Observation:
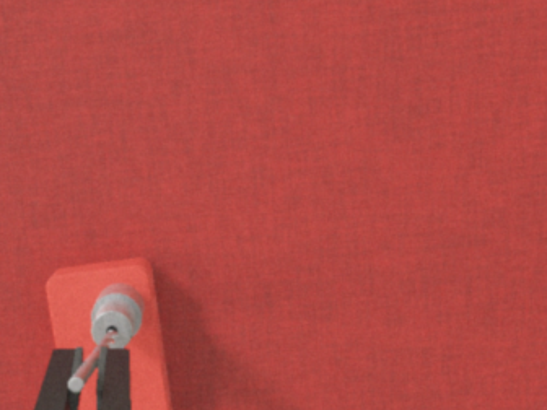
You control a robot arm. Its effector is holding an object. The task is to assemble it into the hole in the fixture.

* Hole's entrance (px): (111, 331)
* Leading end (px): (113, 333)
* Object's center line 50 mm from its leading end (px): (84, 373)
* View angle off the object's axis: 14.1°
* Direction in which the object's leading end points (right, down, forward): [0.09, -0.08, 0.99]
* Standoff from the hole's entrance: 0.002 m
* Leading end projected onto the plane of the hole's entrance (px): (114, 332)
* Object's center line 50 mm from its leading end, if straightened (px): (94, 391)

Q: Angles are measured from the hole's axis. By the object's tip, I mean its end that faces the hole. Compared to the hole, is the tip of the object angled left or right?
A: Right.

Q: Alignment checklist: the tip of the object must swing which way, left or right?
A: left

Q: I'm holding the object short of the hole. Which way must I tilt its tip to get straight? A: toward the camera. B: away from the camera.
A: A

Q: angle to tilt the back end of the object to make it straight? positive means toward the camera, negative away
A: -3.9°
